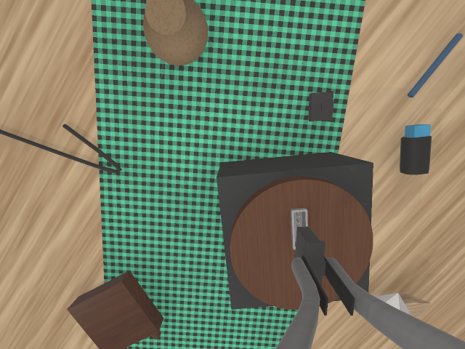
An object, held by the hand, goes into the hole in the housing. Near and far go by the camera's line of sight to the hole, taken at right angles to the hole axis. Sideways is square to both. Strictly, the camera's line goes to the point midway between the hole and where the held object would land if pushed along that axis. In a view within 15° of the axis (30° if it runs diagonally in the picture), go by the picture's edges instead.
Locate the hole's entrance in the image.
(300, 229)
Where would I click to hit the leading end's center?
(301, 247)
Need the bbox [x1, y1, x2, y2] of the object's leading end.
[294, 226, 309, 268]
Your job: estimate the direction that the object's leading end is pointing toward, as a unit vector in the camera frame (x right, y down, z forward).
[-0.01, -0.20, 0.98]
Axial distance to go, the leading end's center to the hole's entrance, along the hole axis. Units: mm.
26.4 mm
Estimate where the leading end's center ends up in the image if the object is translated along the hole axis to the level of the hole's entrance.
(289, 225)
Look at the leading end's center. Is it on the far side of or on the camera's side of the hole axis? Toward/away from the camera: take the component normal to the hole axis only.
camera's side
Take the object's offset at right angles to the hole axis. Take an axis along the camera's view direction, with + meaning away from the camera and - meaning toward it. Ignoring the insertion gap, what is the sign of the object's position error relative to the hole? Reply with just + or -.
-
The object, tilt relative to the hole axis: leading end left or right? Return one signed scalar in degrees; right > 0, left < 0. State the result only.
-1
